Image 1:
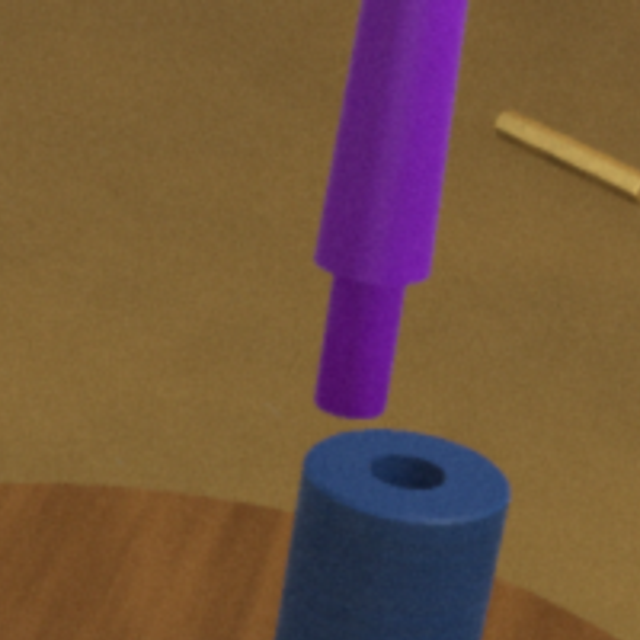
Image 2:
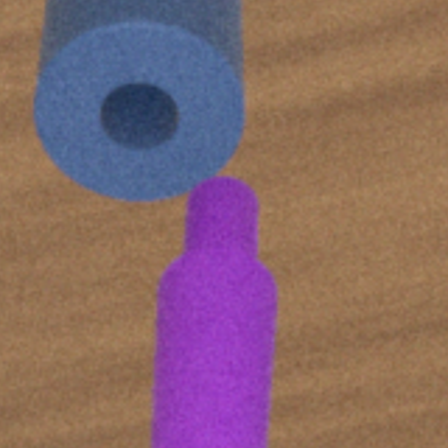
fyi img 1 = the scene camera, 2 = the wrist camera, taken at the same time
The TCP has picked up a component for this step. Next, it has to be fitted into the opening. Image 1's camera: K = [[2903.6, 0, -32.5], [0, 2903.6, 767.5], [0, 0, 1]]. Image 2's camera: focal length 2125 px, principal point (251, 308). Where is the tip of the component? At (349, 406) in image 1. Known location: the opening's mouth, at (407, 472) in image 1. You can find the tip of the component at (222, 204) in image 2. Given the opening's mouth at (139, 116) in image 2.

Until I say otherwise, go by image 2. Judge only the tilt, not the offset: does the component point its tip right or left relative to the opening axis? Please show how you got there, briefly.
Tip at (222, 204)
20 mm back along its center line: (213, 357)
If it were straight, that would be at (225, 352)
The difference has a component of 11.1 px left
At about 13.16 px/mm, that's 11.1 / 13.16 = 0.8 mm
Its rear end leans asin(0.8 / 20) = 2° that way, so its tip points right
Answer: right

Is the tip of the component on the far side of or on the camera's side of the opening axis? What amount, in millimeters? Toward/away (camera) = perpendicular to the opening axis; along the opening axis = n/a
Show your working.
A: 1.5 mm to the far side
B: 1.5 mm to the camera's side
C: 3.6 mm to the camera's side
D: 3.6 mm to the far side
Image 2: tip at (222, 204), opening at (139, 116)
Image 1: tip at (349, 406), opening at (407, 472)
Let g be the gap along the axis, d the offset away from image 2's camera, and s the offset to the right in image 2
s ≈ 7.1 mm
In image 2 it looks 6.9 mm out along the axis: 0.53 g + 0.85 d - 0.03 s = 6.9
In image 1 it looks 4.6 mm out along the axis: 0.91 g + 0.13 d - 0.39 s = 4.6
Solving: g = 7.6 mm, d = 3.6 mm
Answer: D
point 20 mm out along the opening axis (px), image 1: (447, 253)
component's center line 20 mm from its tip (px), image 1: (386, 173)
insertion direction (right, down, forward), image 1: [-0.09, 0.85, 0.52]
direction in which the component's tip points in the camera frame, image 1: [-0.09, 0.87, 0.48]
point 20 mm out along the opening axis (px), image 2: (133, 253)
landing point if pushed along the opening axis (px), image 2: (221, 154)
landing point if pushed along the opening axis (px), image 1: (335, 488)

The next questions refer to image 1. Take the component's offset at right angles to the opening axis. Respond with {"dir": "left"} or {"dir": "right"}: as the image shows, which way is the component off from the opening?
{"dir": "left"}
